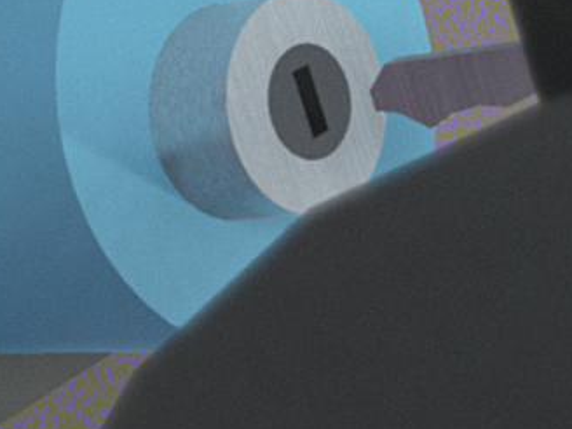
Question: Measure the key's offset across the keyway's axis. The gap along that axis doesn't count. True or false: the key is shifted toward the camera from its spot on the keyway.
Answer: True
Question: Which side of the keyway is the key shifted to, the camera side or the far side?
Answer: The camera side, 11.3 mm.
